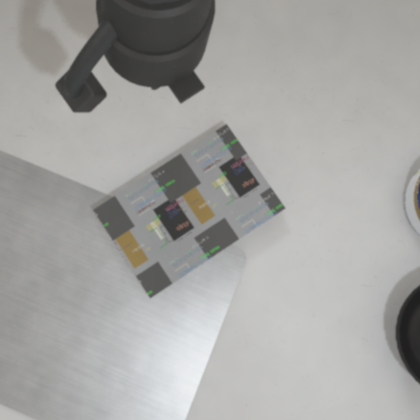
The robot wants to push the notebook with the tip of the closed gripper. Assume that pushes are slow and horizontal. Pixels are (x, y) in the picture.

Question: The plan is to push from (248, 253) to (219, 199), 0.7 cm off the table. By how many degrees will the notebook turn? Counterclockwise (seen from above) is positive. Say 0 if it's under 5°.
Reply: 23
